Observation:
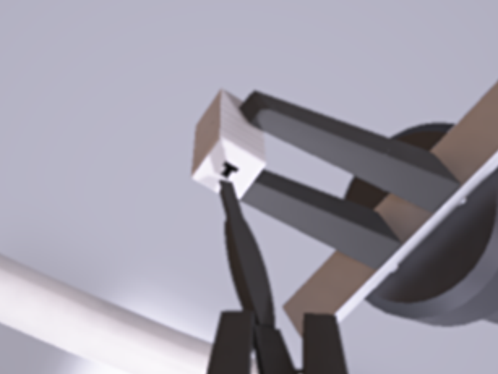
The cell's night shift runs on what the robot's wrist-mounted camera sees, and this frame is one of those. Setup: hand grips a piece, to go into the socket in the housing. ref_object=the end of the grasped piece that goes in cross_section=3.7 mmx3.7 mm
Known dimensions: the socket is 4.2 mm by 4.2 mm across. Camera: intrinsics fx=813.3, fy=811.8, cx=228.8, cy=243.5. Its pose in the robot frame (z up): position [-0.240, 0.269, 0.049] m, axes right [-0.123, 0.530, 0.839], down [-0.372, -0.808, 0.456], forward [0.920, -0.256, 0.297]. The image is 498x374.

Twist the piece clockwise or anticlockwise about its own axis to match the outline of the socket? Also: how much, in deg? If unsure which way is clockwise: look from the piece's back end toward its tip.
Hard to tell from this view: somewhere between 30.0° clockwise and 0.0°. I'd look again from closer, or from another side.

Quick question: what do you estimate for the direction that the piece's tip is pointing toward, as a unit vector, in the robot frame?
[0.96, 0.20, -0.18]

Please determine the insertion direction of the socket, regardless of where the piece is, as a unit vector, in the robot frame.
[0.98, 0.22, 0.01]

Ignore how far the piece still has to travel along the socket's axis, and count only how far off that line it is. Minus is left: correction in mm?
1 mm

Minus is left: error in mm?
-1 mm

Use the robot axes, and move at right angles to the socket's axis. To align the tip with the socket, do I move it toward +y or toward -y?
+y

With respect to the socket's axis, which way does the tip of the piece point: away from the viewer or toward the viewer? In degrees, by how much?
Toward, 5.2°

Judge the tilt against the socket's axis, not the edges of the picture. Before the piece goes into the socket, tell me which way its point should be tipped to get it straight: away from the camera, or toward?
Away

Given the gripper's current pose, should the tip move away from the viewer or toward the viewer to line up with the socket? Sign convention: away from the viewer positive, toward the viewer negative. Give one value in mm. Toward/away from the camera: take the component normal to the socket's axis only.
-3

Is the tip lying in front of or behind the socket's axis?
Behind

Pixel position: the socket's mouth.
[228, 170]

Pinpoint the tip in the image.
[223, 185]

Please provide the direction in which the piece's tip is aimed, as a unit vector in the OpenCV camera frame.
[-0.16, -0.60, 0.78]

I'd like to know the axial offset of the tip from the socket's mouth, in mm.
3 mm

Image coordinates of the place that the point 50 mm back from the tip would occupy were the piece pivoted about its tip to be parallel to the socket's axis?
[221, 302]

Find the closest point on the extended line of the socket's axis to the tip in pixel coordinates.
[228, 176]

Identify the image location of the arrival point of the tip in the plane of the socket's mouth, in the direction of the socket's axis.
[223, 180]
